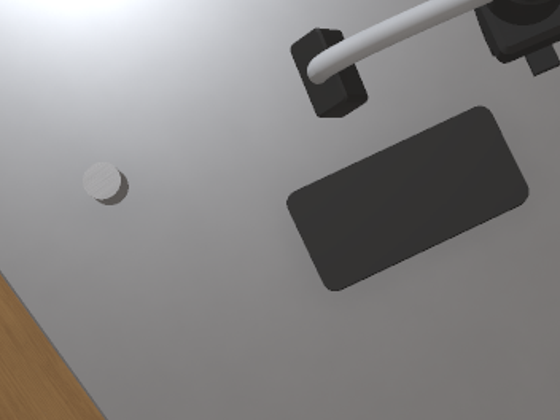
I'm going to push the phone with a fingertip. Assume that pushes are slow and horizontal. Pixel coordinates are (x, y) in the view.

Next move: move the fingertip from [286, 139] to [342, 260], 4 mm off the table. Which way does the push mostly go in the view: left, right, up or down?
down

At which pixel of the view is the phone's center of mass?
[407, 198]

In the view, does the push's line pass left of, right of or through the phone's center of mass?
Left of it

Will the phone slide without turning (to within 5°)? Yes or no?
No
